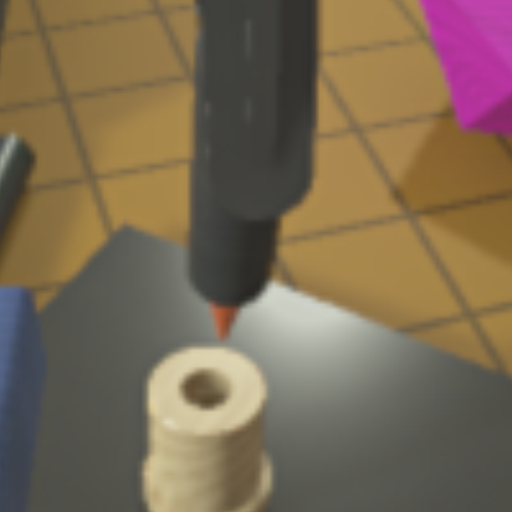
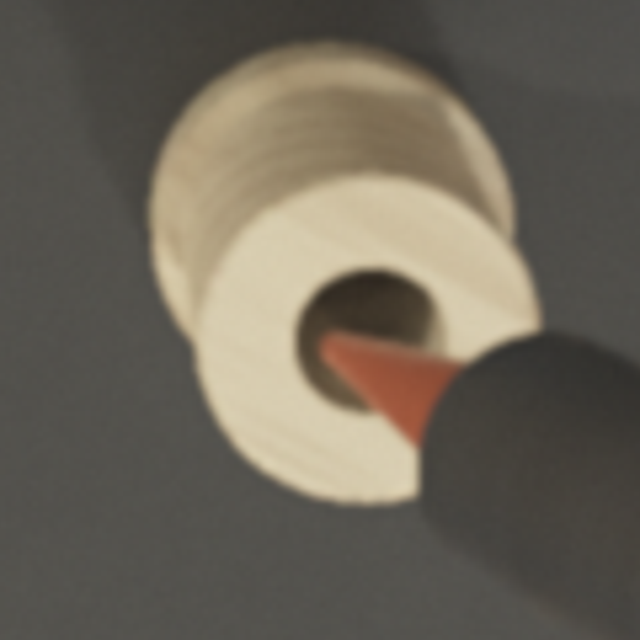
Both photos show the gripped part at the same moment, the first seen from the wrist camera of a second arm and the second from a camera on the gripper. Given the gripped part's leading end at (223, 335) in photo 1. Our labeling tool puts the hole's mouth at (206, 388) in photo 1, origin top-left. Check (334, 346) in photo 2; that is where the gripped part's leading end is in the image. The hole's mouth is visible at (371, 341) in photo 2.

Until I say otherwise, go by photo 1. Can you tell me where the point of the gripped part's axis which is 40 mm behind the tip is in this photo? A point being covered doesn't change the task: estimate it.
(232, 240)
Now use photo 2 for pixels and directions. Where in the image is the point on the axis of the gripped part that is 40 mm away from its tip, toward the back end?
(621, 505)
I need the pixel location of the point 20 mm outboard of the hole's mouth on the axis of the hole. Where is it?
(400, 428)
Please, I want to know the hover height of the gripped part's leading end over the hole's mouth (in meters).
0.0122 m
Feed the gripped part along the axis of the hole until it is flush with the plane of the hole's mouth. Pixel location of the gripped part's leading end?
(320, 296)
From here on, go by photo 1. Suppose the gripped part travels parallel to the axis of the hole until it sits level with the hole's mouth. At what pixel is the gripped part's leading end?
(223, 375)
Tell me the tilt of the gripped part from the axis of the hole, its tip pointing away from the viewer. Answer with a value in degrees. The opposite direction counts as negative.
19
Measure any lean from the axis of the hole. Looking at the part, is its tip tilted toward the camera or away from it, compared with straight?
away
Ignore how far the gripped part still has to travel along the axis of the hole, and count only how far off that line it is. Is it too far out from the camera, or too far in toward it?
Too far out from the camera, 3.6 mm.
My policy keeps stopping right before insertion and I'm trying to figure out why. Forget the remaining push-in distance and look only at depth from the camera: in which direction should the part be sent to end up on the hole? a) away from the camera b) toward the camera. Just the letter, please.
b
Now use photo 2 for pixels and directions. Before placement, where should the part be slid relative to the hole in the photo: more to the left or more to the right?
It should be slid more to the right.
